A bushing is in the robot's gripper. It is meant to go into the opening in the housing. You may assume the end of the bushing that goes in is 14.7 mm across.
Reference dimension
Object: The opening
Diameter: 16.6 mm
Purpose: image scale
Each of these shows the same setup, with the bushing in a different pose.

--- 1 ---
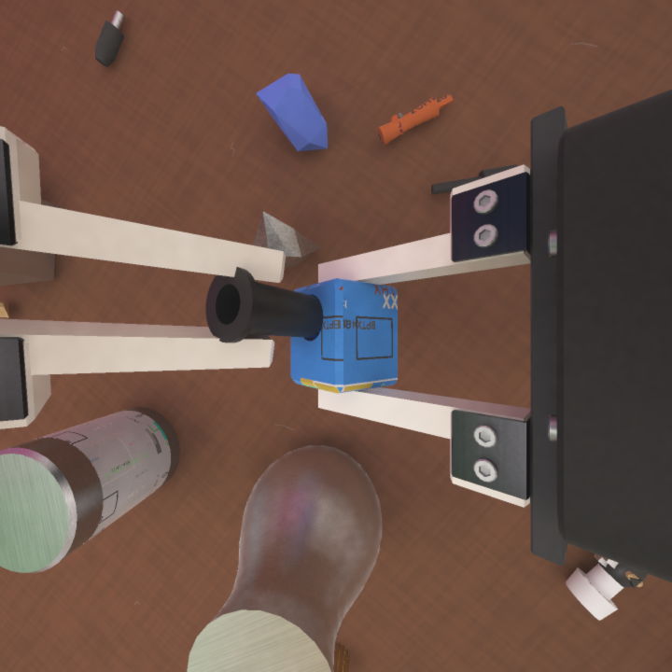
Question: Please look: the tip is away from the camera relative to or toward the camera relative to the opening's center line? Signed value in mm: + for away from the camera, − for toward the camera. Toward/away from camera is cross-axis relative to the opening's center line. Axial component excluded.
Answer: -2
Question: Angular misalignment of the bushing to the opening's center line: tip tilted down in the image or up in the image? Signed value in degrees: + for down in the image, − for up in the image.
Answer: 4
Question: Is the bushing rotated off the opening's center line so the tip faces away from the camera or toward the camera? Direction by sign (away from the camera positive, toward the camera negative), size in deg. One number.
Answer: 17
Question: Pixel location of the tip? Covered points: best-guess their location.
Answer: [306, 316]
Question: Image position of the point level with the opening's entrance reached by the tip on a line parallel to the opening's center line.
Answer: [312, 316]

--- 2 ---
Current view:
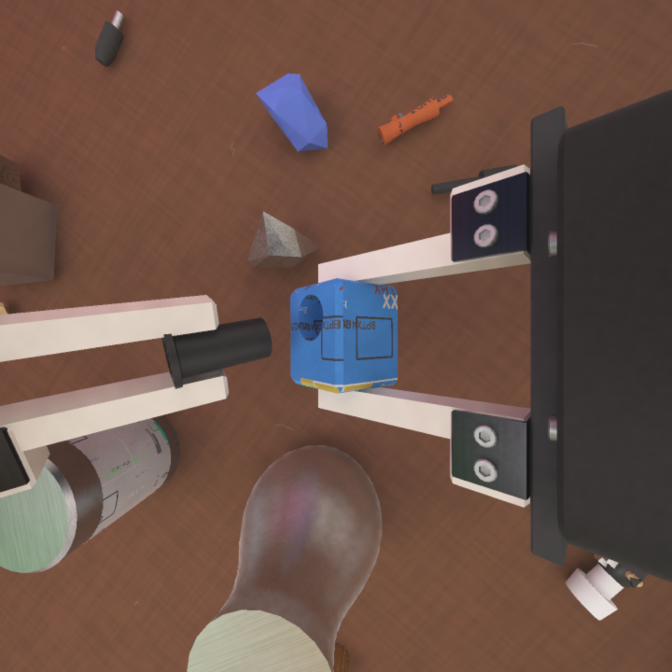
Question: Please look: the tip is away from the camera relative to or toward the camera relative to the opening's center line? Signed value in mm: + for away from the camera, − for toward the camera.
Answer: 12
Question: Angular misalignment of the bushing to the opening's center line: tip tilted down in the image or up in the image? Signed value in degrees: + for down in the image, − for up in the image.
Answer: -11
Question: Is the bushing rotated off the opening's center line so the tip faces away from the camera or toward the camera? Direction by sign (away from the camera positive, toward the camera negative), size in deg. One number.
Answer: -4
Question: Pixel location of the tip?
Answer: [263, 337]
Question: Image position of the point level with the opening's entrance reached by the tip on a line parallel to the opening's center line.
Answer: [292, 337]

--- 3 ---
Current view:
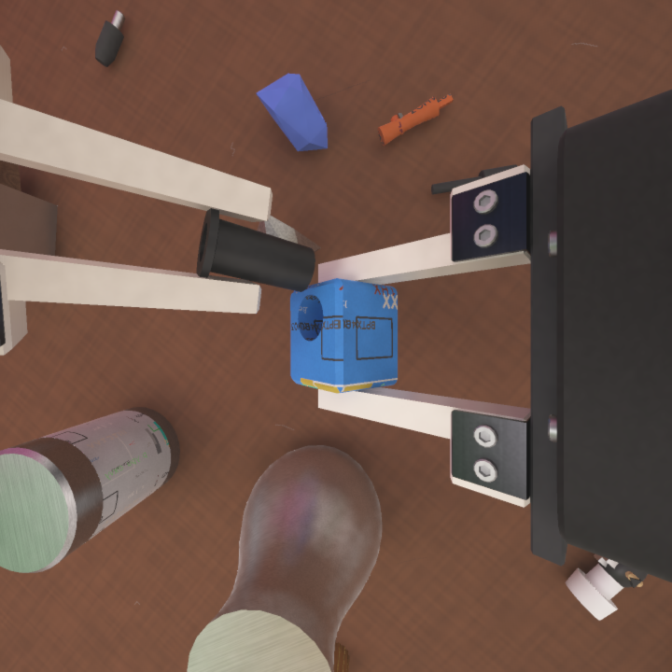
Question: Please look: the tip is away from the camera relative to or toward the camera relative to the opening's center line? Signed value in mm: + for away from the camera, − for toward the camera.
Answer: -3
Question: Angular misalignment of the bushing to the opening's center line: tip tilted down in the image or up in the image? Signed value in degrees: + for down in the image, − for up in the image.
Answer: 6
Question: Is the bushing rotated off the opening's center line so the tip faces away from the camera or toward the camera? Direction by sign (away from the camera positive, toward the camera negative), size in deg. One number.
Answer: -6
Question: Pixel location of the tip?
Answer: [304, 269]
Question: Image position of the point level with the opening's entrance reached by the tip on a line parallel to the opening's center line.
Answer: [317, 272]

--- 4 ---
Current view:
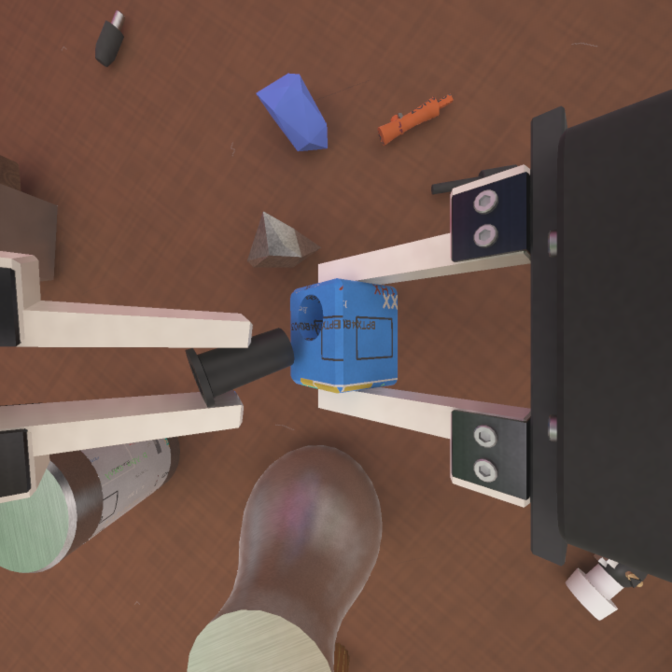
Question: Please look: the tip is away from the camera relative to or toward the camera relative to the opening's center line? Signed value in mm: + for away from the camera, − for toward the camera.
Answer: 9
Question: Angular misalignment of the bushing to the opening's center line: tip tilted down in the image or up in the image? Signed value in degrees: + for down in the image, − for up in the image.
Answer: -18
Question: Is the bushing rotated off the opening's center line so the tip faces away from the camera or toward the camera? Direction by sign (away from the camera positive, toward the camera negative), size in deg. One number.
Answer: -6
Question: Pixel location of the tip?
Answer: [284, 346]
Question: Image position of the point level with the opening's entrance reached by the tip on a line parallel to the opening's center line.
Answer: [296, 346]

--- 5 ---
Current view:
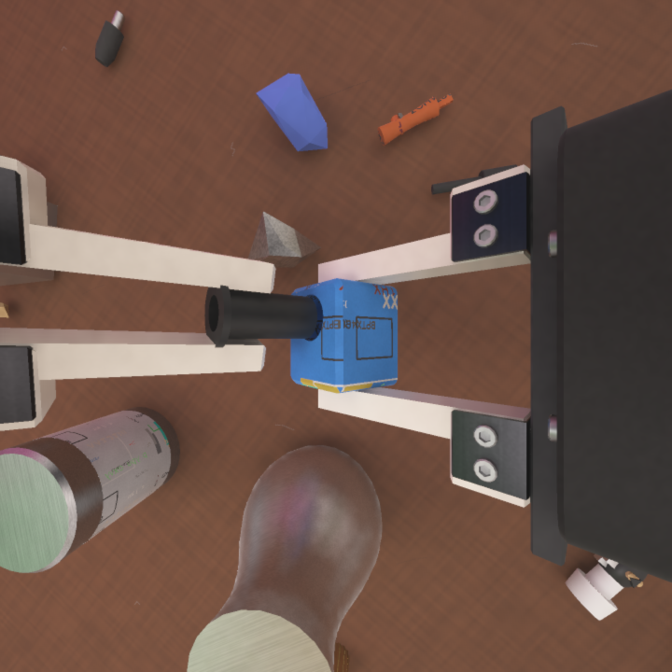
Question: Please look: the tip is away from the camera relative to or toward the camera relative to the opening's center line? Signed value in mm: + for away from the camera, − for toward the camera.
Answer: 0
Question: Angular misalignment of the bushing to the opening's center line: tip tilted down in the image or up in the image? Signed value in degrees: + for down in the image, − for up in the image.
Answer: 0
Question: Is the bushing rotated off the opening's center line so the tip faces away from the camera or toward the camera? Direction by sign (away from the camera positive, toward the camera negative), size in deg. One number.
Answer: 0
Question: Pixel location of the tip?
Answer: [305, 317]
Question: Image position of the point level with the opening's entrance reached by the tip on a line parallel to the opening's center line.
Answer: [309, 317]

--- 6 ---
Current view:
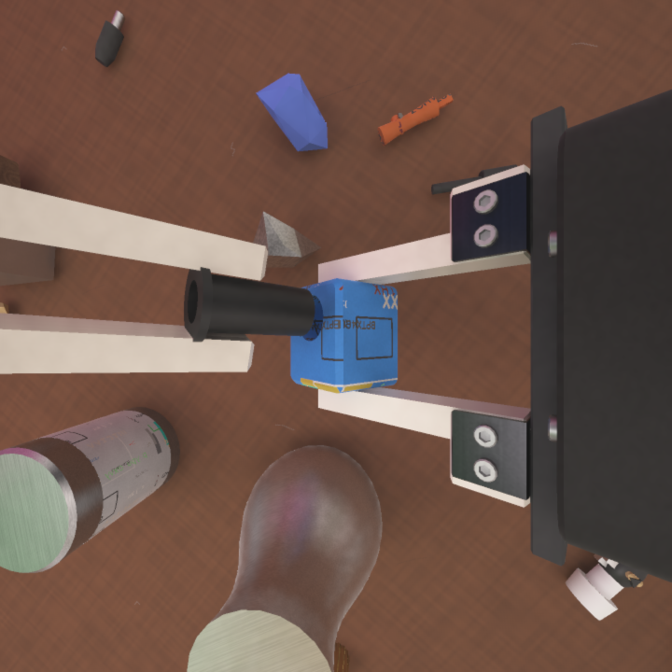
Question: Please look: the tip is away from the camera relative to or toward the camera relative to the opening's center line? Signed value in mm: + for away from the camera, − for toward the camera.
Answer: -10
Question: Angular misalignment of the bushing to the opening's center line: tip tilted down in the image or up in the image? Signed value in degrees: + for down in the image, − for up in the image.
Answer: 2
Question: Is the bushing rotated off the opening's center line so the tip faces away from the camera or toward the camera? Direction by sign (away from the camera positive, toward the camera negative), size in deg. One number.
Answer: 0
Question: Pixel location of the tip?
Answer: [301, 312]
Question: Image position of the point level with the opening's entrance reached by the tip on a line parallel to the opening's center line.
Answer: [326, 313]

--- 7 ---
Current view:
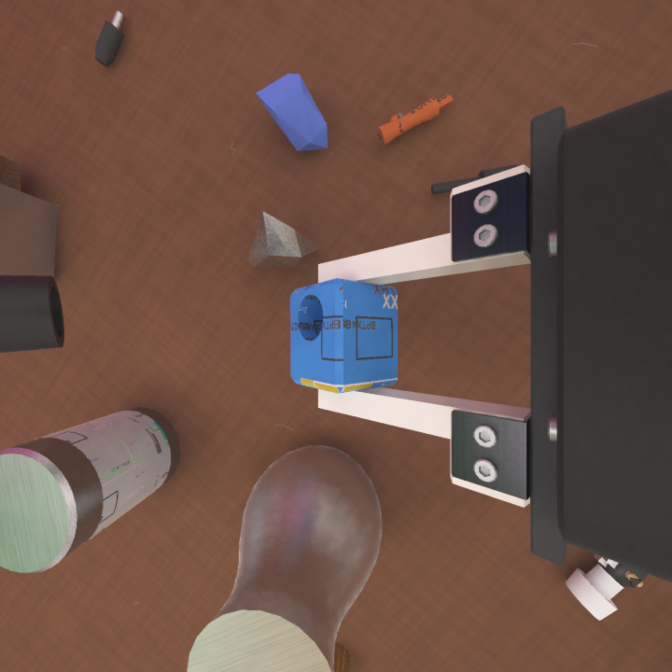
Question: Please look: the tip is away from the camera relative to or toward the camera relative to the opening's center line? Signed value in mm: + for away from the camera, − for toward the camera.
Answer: -5
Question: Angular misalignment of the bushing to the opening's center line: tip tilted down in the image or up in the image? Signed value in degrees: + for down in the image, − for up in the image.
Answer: -6
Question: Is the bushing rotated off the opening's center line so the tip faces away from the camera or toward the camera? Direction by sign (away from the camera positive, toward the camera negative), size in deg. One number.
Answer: -1
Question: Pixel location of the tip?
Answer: [57, 312]
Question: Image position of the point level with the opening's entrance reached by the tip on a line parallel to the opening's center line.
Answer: [317, 321]

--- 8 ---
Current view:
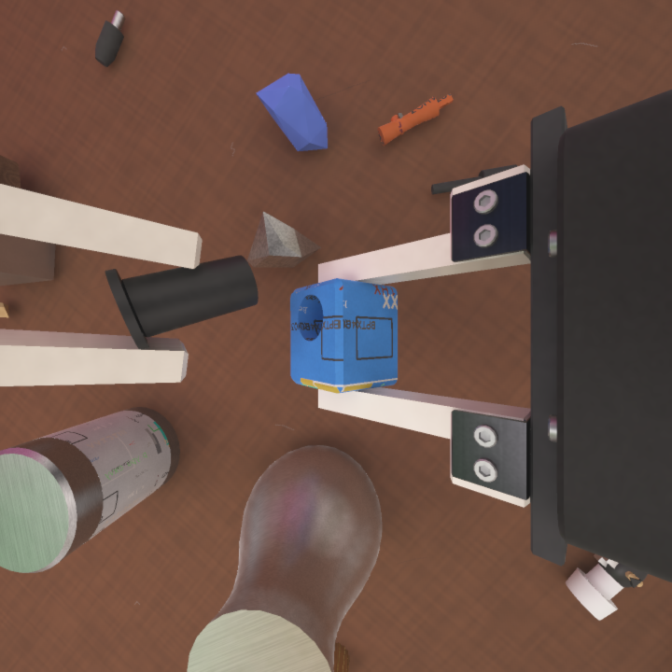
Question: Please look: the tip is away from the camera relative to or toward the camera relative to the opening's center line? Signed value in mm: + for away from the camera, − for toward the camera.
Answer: -3
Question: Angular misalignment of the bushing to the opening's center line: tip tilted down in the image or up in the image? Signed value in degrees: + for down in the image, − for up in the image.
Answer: -20
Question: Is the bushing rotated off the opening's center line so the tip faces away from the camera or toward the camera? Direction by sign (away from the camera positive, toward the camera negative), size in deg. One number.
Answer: -4
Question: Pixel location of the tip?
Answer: [247, 280]
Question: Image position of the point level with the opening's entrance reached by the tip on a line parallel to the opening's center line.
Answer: [317, 289]
